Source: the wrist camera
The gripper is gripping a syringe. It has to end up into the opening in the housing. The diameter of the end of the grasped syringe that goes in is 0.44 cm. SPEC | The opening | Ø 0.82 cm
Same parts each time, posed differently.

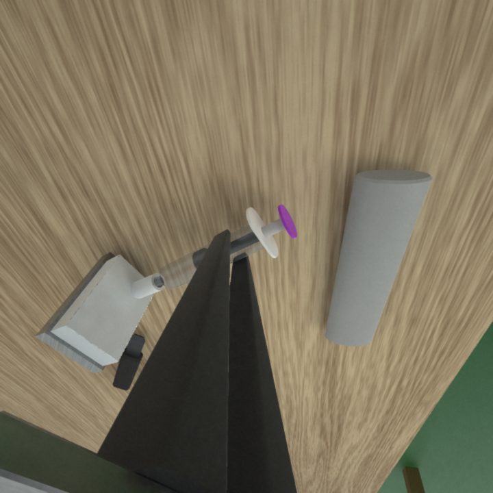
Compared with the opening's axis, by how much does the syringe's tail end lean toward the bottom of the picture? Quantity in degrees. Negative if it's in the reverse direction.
-3

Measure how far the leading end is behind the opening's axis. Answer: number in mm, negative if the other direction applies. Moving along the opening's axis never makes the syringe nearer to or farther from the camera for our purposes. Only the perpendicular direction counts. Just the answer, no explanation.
-3.9
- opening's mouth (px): (158, 281)

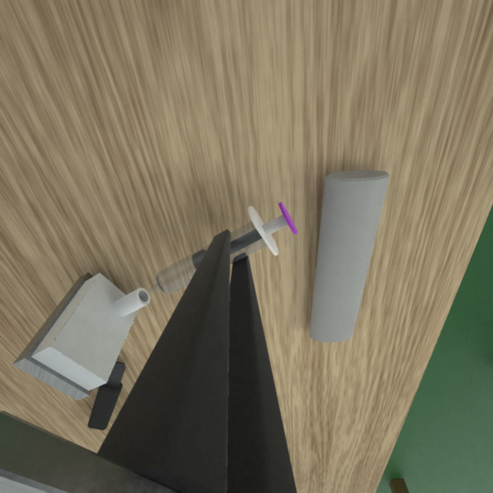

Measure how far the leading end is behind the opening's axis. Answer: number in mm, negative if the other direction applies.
-4.6
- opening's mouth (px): (143, 296)

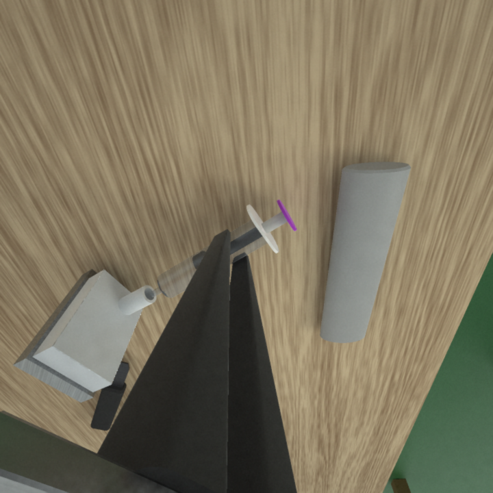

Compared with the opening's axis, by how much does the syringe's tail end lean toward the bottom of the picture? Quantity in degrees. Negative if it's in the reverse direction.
-3

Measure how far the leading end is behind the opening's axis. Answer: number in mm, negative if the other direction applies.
-1.1
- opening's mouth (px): (149, 293)

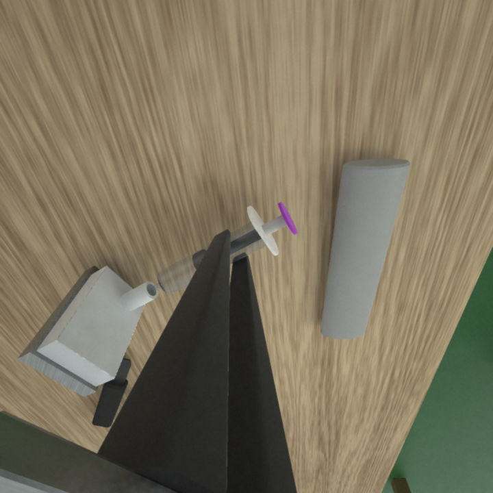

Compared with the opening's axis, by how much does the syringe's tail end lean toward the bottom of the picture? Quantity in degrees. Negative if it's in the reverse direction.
0

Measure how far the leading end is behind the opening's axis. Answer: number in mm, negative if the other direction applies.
0.0
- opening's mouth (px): (151, 289)

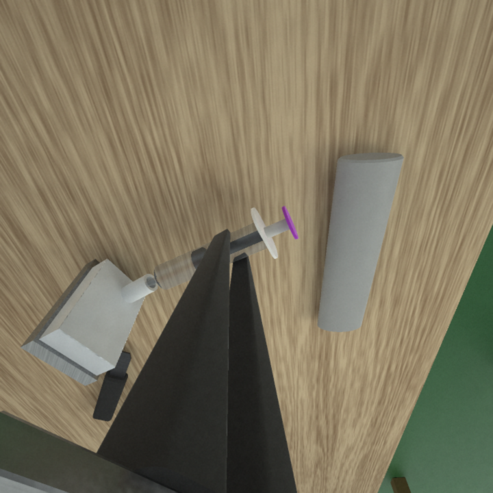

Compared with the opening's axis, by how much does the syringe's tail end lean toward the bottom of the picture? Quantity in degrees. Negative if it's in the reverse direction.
4

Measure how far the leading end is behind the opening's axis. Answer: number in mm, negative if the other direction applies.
-6.0
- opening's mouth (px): (151, 282)

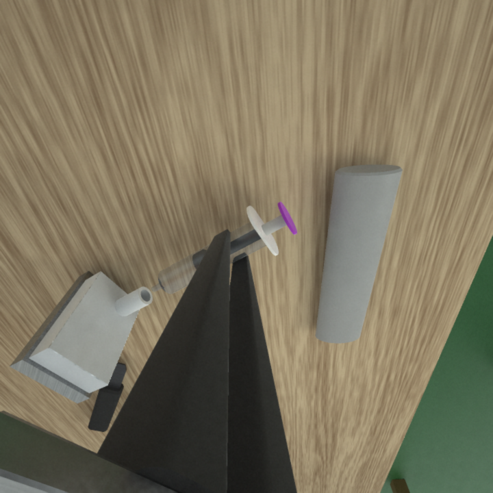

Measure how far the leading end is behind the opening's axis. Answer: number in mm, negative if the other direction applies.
2.3
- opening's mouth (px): (145, 295)

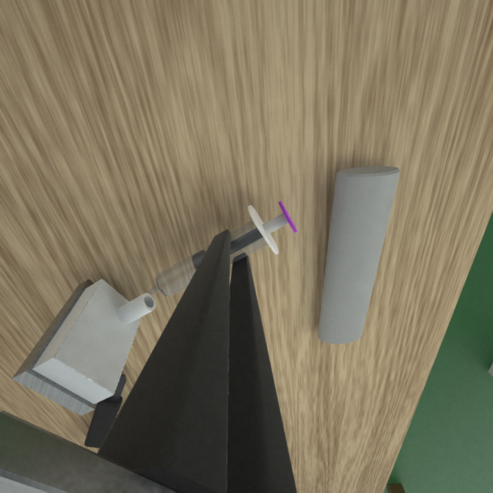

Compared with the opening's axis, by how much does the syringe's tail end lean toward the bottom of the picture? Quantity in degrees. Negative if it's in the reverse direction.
1

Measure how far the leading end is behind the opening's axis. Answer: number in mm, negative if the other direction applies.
-0.8
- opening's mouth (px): (149, 301)
